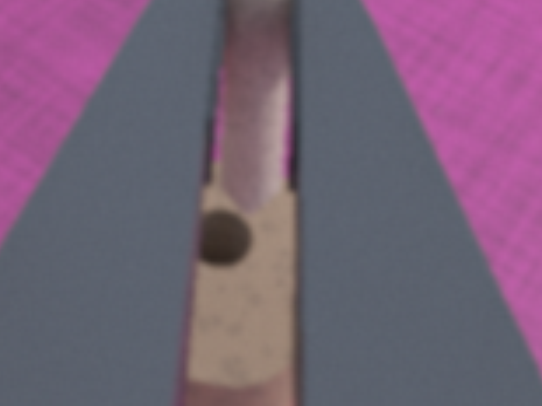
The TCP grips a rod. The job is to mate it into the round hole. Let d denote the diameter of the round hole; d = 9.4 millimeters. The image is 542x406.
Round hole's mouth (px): (219, 237)
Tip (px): (248, 209)
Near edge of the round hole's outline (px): (216, 267)
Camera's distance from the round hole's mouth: 17.9 cm
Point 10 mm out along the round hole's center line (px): (224, 196)

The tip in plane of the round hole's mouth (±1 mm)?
No
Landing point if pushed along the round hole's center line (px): (243, 250)

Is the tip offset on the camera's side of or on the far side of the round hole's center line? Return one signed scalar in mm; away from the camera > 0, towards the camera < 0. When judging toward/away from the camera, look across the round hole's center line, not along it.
-1.5

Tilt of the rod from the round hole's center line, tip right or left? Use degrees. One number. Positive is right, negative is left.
3

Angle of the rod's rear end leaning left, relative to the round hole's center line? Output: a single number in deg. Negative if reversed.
3

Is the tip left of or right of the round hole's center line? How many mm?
Right, 3.4 mm

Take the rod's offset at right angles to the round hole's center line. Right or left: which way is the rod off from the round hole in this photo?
It's off to the right.

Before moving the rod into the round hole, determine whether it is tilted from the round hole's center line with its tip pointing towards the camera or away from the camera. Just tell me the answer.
Towards

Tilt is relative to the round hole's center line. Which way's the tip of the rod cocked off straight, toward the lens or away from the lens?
Toward
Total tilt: 13 deg
